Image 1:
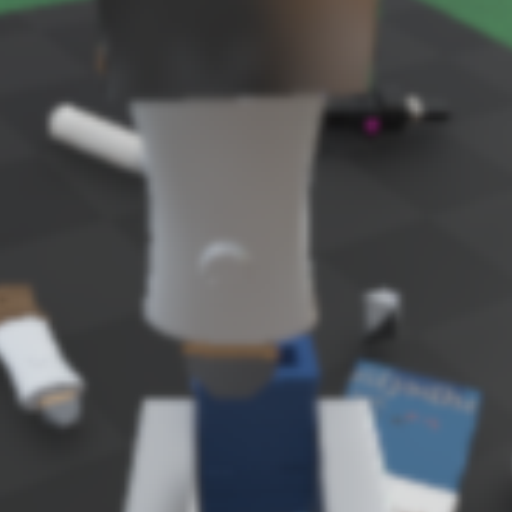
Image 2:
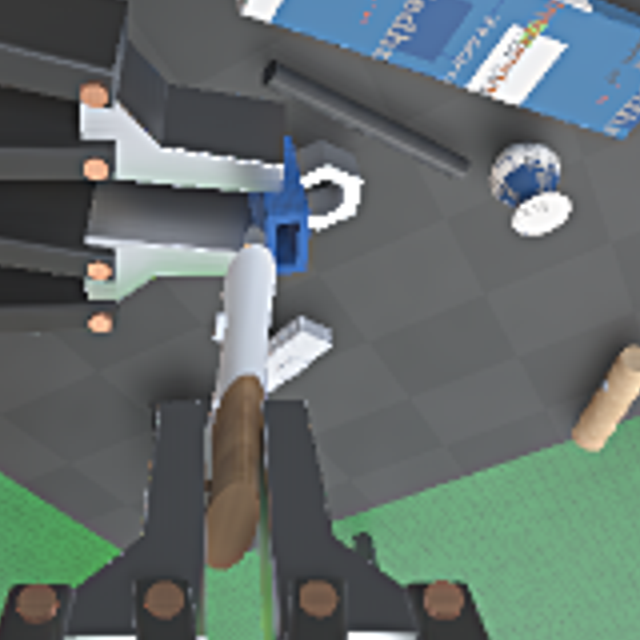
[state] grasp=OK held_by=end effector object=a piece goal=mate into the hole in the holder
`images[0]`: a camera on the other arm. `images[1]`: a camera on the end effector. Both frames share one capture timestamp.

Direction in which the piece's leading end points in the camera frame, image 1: [0.02, 0.65, 0.76]
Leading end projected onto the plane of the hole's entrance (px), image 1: (232, 394)
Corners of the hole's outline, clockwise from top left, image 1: (209, 349), (295, 344), (300, 366), (212, 371)
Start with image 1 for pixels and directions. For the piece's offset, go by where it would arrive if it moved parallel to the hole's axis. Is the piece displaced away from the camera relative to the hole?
No
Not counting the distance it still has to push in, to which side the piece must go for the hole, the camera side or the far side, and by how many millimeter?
To the far side, 7 mm.
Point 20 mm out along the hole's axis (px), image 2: (304, 321)
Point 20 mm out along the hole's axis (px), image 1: (256, 216)
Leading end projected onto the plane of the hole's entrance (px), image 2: (252, 234)
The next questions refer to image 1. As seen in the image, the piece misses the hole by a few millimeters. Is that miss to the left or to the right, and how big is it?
To the left, 3 mm
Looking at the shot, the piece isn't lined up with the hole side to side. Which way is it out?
Left
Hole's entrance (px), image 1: (254, 358)
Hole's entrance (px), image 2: (287, 244)
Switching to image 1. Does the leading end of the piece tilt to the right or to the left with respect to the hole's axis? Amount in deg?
1° right
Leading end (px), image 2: (253, 235)
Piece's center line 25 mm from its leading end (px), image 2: (245, 331)
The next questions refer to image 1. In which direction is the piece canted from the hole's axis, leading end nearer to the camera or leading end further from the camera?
Further
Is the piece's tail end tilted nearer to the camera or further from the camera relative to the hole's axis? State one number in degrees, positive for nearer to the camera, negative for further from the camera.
+11
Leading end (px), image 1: (232, 392)
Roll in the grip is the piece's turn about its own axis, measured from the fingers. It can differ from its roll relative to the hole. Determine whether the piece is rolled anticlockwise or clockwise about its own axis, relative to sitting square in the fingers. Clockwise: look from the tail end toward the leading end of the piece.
Clockwise
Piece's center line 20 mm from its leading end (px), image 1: (230, 270)
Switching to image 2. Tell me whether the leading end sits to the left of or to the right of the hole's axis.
Left
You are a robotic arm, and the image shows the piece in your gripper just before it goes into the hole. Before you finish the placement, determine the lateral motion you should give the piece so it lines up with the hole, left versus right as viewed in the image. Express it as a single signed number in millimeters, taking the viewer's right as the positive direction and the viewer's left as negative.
+6 mm
